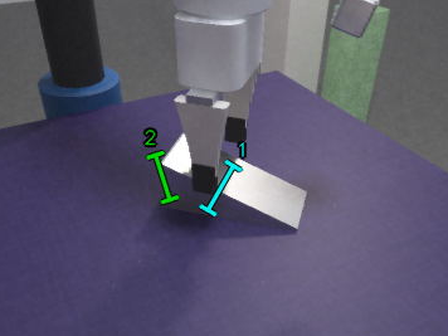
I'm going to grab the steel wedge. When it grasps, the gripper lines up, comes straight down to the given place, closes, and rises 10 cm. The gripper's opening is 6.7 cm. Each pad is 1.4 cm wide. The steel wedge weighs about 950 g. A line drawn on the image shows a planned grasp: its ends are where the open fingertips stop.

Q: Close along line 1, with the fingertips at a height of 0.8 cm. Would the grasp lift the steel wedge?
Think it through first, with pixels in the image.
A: Open fingertips: (207, 210) and (233, 165)
Way in: clear.
The fingers overlap it by 2.2 cm from their tips.
Width at the pads: 5.0 cm
Once gripped, the pads press on it head-on.
Weight: about 950 g
Center of mass: (218, 183), 0.1 cm horizontally from the middle of where it's gripped
The pads can hold that.
Answer: Yes.
